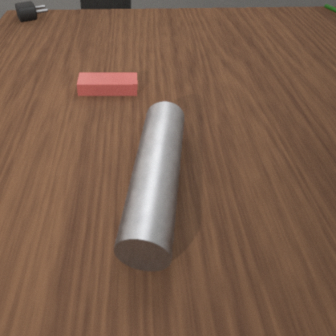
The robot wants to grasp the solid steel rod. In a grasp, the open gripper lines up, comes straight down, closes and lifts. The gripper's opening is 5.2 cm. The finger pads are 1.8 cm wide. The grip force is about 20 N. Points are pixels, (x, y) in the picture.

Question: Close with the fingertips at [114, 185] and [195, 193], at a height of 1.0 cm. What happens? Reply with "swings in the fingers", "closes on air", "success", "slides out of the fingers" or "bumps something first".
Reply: success
